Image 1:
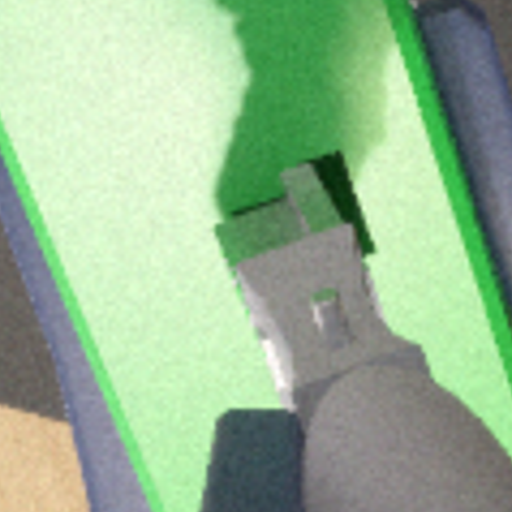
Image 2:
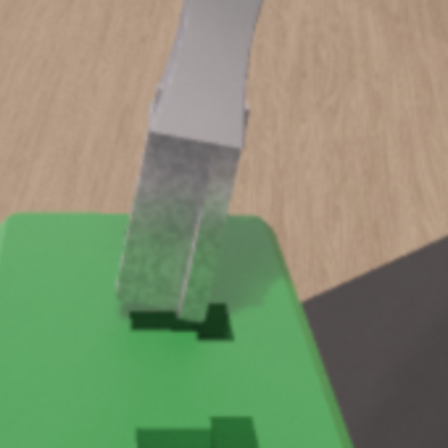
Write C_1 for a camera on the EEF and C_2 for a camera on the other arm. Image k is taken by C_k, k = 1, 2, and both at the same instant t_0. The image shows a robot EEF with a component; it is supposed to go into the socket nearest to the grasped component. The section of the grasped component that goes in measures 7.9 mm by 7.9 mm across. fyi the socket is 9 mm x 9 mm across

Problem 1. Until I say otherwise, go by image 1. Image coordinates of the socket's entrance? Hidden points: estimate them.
(299, 220)
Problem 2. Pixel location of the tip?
(270, 227)
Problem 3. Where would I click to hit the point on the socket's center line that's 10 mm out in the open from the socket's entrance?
(308, 293)
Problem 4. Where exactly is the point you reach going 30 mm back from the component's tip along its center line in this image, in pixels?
(367, 421)
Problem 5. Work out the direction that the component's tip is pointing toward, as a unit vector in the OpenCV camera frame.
[-0.20, -0.29, 0.93]
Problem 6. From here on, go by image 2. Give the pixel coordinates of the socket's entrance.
(180, 321)
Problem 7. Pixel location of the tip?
(158, 301)
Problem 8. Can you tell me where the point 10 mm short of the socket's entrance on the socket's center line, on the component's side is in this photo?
(183, 215)
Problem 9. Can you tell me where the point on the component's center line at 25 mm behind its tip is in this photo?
(215, 27)
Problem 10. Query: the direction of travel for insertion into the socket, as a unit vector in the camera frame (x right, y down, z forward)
[0.00, 0.95, 0.33]
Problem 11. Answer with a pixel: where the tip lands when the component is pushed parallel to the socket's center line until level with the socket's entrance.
(157, 317)
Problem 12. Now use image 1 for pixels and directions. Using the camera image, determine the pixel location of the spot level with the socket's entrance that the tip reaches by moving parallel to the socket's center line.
(269, 217)
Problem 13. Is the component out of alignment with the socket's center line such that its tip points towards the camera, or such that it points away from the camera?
away
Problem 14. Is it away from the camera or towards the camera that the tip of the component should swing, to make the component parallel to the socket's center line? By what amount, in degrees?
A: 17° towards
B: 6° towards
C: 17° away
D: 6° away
B
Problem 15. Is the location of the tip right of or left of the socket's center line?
left
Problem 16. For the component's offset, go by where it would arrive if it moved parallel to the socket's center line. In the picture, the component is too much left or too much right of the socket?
Too much left
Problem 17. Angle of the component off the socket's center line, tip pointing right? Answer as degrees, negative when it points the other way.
-9
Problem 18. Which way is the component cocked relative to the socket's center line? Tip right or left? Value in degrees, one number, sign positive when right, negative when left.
-9
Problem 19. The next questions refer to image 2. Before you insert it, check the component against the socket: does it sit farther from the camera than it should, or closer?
Farther
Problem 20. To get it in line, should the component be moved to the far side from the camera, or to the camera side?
To the camera side, 1 mm.
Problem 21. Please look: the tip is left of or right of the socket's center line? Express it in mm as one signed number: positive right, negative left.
-2
